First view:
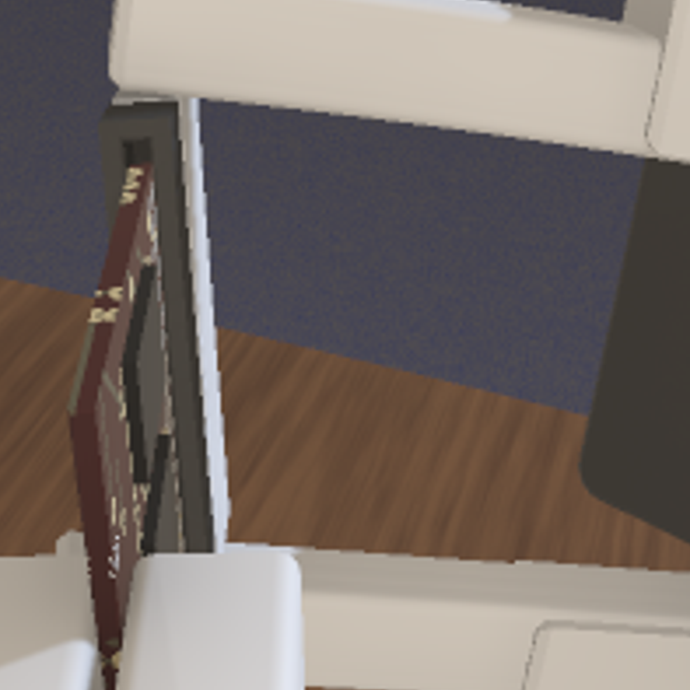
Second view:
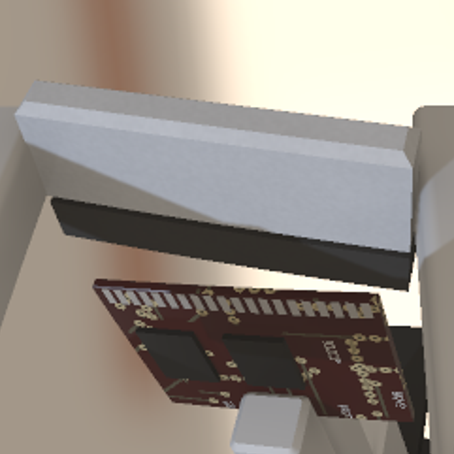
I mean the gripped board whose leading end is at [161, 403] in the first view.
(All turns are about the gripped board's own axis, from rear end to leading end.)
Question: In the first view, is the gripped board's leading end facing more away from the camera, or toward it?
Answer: Away
